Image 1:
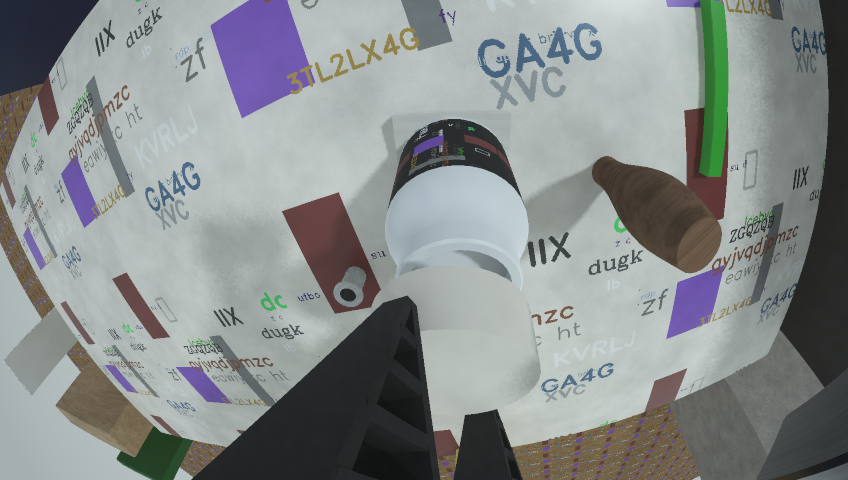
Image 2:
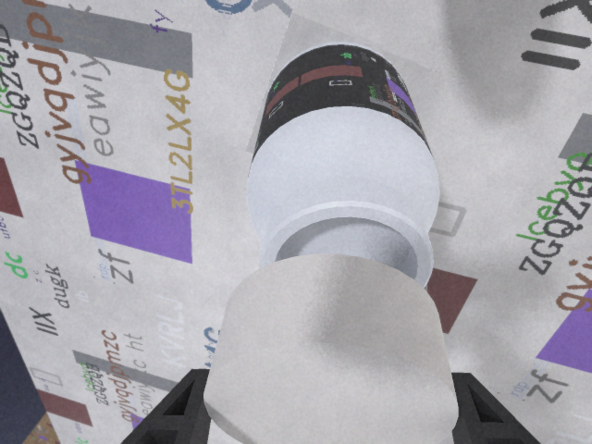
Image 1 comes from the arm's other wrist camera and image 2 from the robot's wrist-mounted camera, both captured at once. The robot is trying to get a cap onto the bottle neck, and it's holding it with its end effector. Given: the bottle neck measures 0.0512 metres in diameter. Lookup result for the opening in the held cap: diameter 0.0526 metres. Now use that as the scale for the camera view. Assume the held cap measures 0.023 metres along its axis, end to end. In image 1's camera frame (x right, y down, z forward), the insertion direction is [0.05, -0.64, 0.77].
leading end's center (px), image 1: [450, 323]
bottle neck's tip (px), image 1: [459, 289]
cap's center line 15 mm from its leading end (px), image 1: [449, 359]
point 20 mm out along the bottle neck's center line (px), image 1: [460, 331]
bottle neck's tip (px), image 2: [345, 272]
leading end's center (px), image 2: [329, 328]
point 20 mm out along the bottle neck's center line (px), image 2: [348, 328]
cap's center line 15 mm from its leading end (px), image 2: [328, 380]
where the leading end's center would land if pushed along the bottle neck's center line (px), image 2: [329, 276]
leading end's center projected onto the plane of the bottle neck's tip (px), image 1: [450, 283]

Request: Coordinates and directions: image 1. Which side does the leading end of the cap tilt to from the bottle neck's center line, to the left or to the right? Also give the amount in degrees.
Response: 1° right

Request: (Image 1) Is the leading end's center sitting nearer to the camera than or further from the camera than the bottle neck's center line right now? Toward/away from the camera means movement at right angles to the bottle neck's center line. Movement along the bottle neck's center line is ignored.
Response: nearer

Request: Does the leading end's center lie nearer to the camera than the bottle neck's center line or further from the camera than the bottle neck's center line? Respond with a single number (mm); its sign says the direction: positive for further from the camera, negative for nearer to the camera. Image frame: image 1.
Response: -3.7

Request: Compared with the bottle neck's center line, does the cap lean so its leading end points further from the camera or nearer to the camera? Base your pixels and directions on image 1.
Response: further

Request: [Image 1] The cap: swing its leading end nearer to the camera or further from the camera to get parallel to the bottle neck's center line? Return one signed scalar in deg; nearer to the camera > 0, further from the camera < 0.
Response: 2

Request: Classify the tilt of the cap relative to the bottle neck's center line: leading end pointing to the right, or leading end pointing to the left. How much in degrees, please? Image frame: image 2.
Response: 2° right
